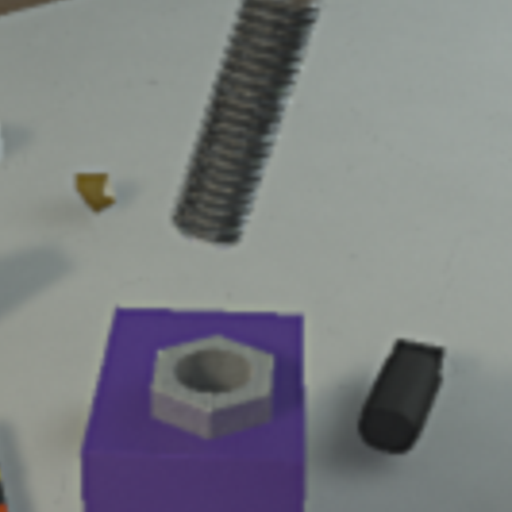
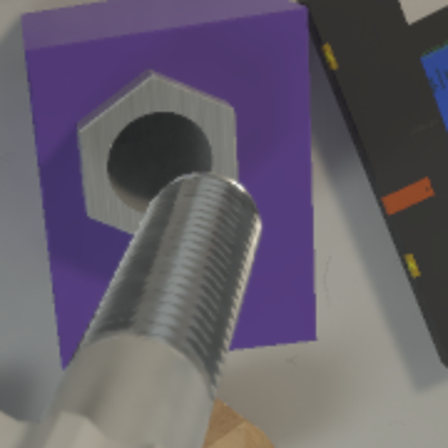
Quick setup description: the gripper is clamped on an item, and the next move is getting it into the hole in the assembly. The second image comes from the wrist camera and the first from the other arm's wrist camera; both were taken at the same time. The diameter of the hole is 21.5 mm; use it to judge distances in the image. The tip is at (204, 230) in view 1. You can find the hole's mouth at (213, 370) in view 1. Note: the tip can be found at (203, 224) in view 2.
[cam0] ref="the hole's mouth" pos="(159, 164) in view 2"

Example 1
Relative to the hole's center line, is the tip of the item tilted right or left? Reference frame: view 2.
right
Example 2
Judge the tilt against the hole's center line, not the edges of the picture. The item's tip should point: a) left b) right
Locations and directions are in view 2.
a
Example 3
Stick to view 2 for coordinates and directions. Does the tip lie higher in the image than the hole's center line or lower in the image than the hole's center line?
lower
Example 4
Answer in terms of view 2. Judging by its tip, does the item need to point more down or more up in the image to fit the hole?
down
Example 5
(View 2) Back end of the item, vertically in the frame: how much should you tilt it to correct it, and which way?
6°, up
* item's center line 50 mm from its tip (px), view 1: (265, 49)
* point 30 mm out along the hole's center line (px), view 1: (214, 272)
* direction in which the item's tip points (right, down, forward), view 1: [-0.28, 0.89, 0.35]
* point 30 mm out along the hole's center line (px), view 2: (179, 198)
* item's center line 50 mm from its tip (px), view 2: (153, 351)
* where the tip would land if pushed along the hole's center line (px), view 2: (173, 173)
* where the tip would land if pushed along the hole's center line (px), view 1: (204, 365)
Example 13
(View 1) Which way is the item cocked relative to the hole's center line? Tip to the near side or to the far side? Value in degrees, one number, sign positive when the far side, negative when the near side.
-3
